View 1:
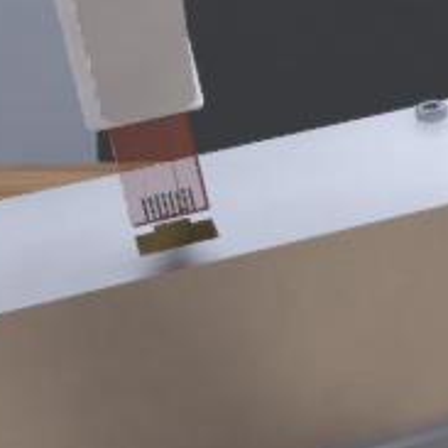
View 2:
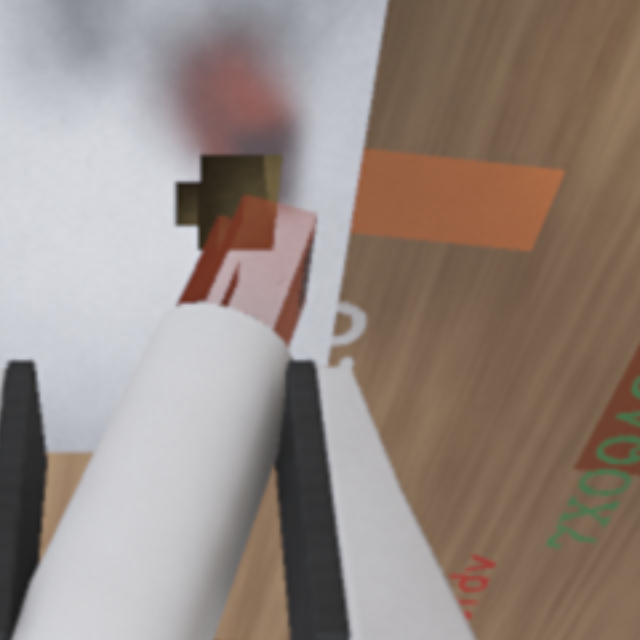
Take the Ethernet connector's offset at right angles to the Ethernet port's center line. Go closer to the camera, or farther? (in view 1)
Farther.

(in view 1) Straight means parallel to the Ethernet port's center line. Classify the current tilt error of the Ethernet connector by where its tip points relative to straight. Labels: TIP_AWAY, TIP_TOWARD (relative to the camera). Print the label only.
TIP_TOWARD
